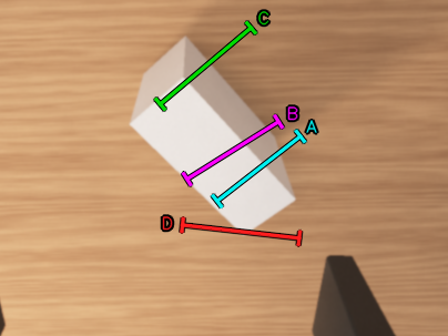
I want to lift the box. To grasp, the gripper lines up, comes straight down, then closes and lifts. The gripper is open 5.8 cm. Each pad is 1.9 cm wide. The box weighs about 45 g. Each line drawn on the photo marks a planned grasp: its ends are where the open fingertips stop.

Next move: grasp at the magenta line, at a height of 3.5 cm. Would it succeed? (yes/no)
yes
